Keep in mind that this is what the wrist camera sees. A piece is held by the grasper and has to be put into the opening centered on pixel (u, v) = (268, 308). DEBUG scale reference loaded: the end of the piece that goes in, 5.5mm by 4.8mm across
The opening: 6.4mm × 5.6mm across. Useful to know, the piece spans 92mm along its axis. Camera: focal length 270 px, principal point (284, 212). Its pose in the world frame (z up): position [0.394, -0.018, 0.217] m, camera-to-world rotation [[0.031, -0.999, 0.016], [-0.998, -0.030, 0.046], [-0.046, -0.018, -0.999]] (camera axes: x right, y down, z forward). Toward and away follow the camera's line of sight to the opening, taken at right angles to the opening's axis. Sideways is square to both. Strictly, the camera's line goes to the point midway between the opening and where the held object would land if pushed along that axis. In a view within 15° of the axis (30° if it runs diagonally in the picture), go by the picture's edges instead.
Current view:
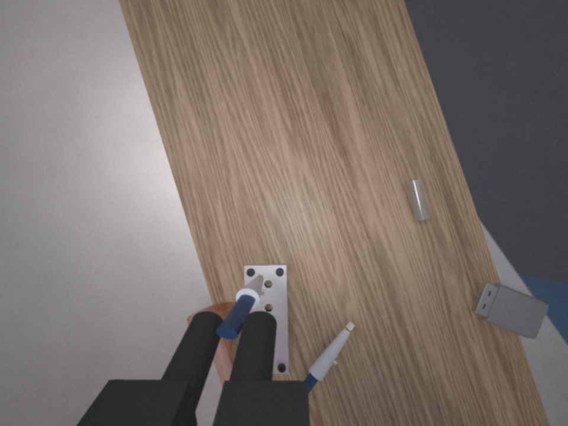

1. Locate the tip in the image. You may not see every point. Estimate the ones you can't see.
(260, 278)
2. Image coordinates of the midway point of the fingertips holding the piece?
(235, 320)
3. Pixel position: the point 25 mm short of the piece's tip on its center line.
(254, 287)
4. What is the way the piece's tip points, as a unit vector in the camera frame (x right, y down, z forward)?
[0.04, 0.02, 1.00]
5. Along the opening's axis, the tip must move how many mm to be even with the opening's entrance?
18.4 mm
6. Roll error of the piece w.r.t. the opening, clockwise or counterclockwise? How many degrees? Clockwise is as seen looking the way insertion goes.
Unclear from this view: probably between 44° clockwise and 11° clockwise. A closer look or another angle would help.
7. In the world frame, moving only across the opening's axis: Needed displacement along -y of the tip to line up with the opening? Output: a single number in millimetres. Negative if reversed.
5.1
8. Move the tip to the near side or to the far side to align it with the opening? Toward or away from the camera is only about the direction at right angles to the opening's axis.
far side
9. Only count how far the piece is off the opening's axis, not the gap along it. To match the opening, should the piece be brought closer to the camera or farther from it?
Farther
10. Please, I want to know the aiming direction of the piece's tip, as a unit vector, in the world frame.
[0.00, 0.00, -1.00]
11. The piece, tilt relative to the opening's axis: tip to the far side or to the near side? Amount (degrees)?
0°
